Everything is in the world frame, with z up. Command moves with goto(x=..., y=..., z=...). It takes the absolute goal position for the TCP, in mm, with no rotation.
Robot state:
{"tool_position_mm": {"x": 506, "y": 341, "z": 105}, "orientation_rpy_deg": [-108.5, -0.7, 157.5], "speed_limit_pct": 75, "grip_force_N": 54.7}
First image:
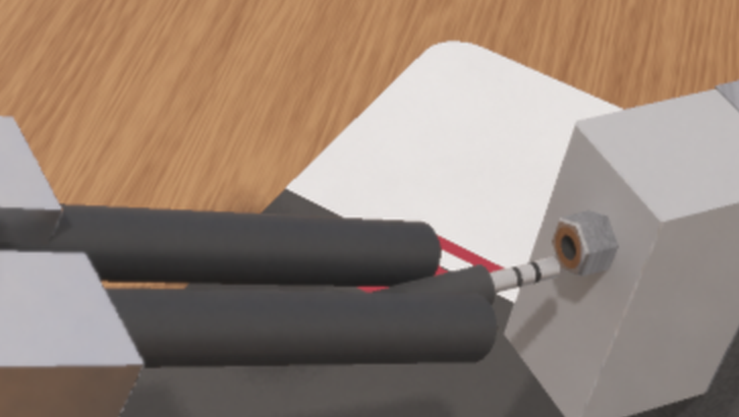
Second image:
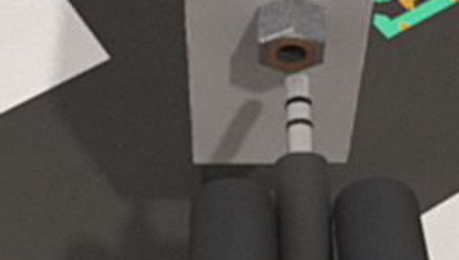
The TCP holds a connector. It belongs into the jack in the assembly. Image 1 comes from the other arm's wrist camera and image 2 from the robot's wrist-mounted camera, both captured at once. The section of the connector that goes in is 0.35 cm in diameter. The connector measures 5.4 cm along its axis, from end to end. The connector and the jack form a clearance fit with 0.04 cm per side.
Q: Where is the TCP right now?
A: {"x": 506, "y": 341, "z": 105}
